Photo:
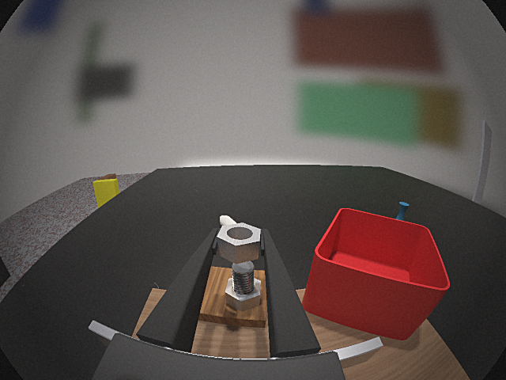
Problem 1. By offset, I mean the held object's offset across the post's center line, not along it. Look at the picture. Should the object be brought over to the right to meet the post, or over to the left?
right
